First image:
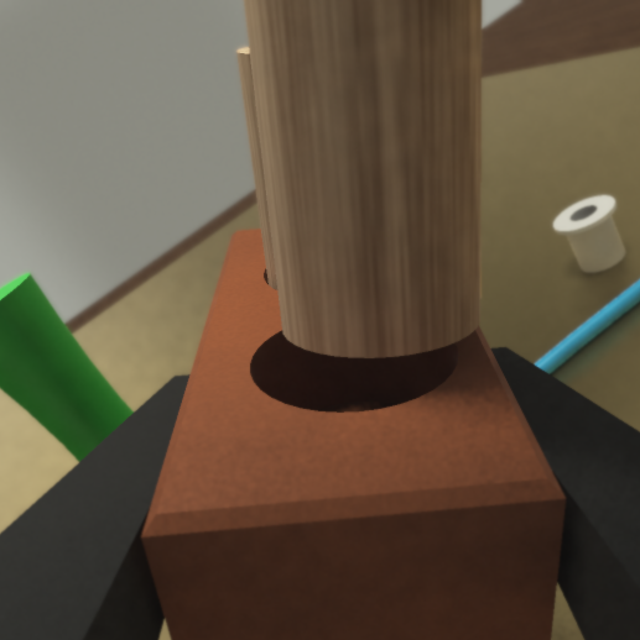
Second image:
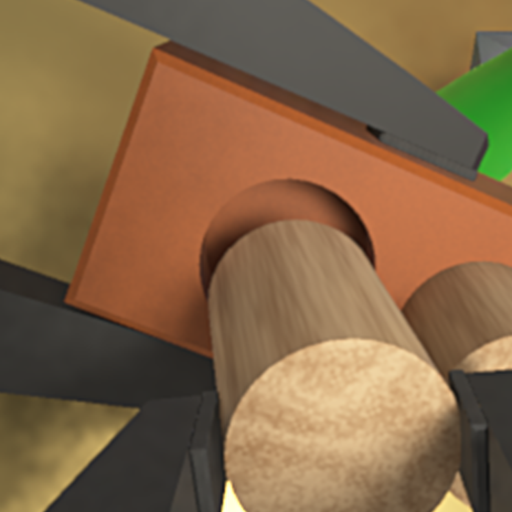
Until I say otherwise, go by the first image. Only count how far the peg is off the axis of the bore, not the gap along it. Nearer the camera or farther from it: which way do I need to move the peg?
Nearer the camera.

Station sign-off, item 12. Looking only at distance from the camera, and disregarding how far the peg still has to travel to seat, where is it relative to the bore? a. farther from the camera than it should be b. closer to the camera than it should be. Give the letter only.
a

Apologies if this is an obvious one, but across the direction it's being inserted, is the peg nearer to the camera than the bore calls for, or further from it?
further

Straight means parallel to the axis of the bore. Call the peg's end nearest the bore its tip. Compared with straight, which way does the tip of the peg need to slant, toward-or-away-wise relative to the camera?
Away from the camera

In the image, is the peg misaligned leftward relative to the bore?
No

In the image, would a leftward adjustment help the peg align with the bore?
Yes
